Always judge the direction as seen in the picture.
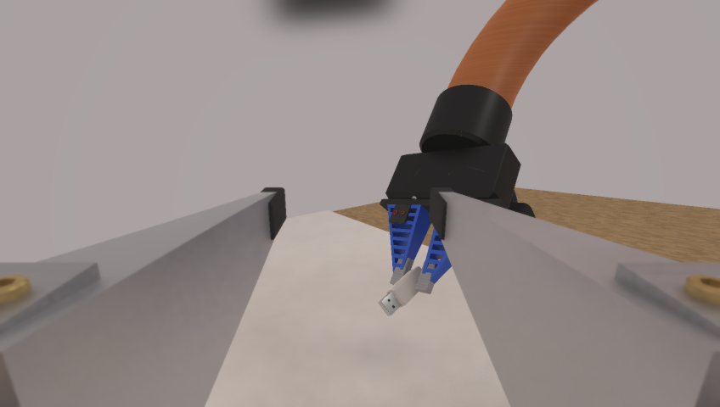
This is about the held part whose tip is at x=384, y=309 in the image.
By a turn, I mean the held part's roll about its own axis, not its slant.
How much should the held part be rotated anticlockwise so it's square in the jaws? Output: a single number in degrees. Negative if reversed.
-28.1
